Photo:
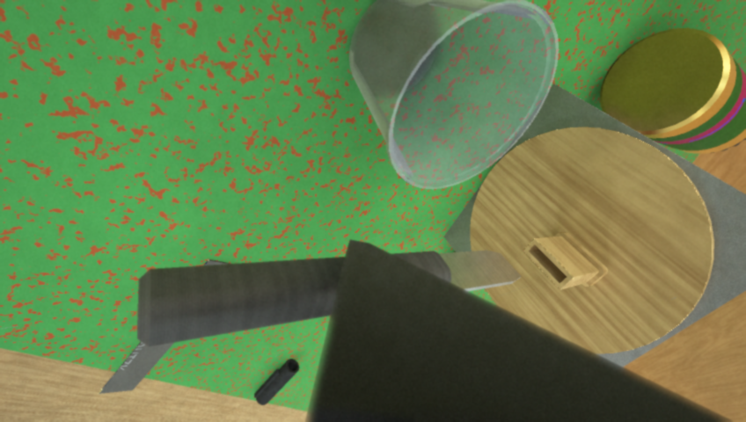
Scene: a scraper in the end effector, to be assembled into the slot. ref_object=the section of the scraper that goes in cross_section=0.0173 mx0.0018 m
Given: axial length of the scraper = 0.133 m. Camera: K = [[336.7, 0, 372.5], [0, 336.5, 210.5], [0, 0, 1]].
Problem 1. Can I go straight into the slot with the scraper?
Not yet. Move the scraper 2.0 mm toward the bottom of the picture and 1.3 mm nearer to the camera. Then push it straight in.

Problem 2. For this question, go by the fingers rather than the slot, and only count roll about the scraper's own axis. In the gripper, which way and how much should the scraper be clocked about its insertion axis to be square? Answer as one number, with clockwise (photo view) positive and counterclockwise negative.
-17.4°

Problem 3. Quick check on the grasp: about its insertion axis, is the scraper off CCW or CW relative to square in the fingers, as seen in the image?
CW

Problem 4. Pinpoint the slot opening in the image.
(546, 263)

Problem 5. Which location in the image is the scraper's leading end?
(510, 265)

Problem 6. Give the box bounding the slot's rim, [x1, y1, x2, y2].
[528, 244, 567, 283]

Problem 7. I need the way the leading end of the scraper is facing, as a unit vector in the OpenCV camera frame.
[0.83, 0.02, 0.56]

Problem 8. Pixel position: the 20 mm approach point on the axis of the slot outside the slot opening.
(523, 267)

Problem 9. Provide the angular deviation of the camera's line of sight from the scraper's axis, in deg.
34.1

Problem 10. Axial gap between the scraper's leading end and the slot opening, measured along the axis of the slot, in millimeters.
27.7 mm

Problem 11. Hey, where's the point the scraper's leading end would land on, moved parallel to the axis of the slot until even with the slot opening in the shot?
(543, 259)

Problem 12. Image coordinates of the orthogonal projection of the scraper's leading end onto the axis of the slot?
(513, 269)

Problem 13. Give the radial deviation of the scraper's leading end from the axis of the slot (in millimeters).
2.4
